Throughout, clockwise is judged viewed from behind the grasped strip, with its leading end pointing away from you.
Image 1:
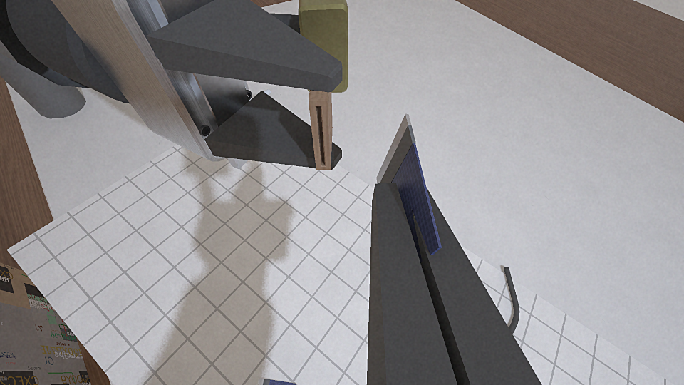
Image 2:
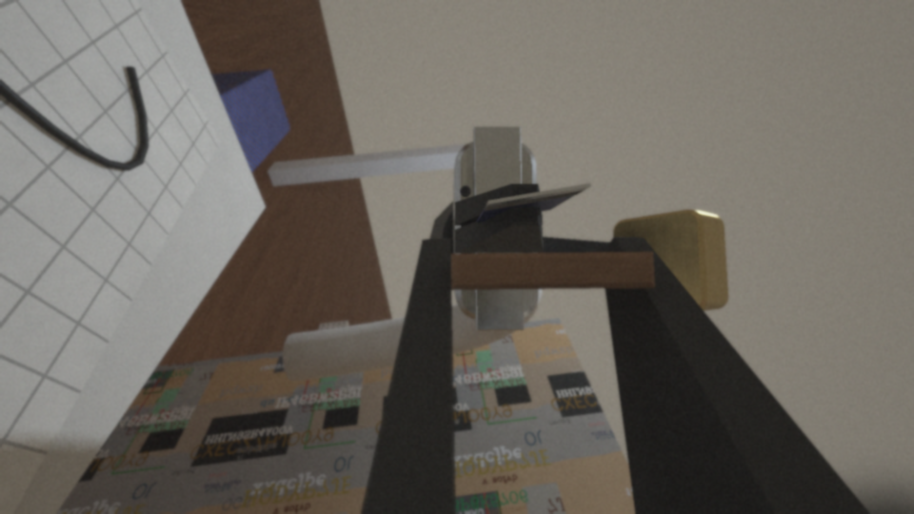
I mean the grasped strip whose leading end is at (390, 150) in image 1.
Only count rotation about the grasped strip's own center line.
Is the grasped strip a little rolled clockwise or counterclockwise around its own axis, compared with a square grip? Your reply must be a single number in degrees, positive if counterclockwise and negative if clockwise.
-9.6
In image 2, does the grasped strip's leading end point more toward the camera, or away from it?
Toward
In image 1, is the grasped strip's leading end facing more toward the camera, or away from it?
Away
